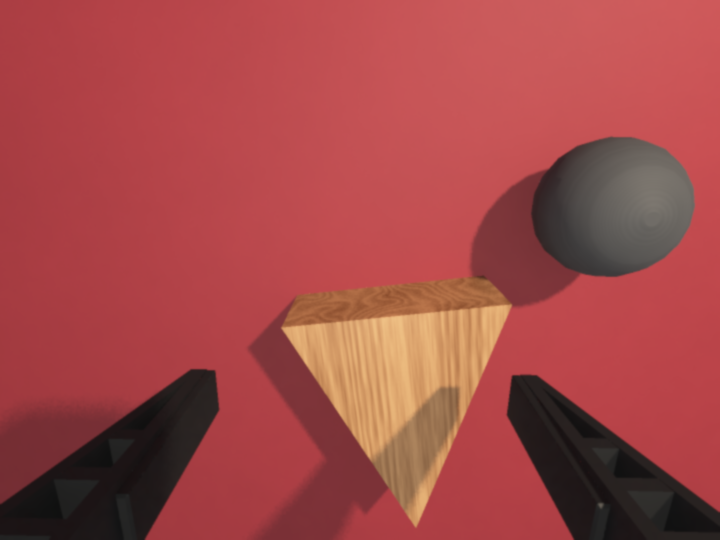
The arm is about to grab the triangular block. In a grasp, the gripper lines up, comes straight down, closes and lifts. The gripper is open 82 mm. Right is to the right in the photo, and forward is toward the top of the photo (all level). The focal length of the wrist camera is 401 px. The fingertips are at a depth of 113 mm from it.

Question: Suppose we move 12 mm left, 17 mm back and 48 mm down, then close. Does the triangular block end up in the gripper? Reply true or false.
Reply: false
